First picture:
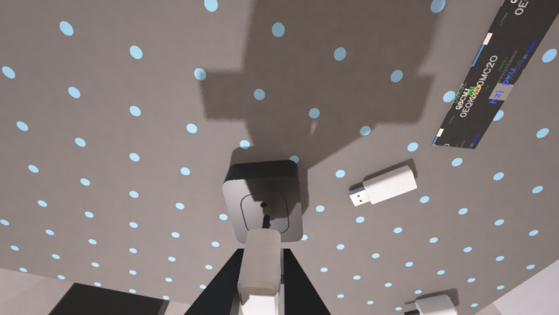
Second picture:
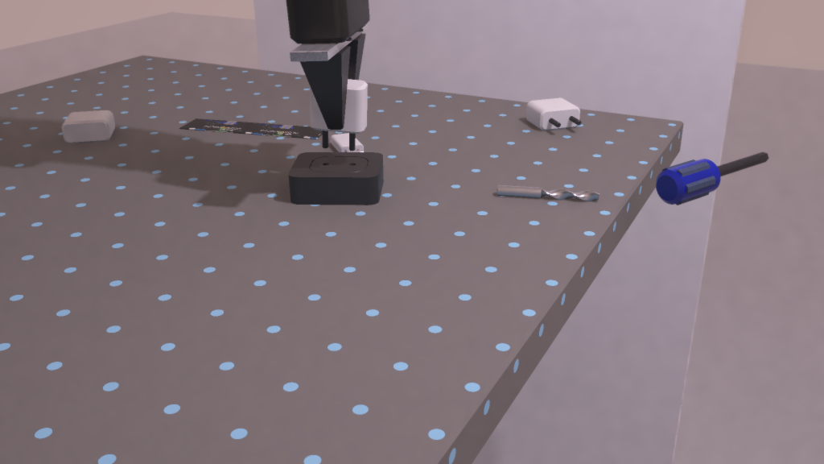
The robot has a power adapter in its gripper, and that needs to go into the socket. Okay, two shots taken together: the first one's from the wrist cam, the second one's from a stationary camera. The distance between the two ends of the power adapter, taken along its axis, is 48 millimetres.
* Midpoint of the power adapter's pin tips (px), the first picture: [267, 226]
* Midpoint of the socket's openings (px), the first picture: [265, 215]
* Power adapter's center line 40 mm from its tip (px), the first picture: [260, 289]
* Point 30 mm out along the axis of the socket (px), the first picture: [261, 252]
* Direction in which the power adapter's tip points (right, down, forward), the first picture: [0.05, -0.55, 0.83]
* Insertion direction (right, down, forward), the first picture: [0.02, -0.50, 0.86]
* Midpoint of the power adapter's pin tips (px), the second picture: [338, 148]
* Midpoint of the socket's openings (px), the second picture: [339, 164]
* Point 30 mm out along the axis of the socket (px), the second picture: [336, 122]
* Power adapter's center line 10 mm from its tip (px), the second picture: [338, 135]
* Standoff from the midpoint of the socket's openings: 10.5 mm
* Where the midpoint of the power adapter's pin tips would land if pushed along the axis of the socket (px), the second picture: [339, 163]
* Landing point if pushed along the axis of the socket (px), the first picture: [268, 215]

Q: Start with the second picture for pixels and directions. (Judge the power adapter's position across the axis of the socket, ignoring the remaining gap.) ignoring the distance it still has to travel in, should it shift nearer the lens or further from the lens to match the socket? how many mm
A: nearer the lens, 2.1 mm

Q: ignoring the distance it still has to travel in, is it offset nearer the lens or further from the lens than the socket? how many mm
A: further from the lens, 2.1 mm
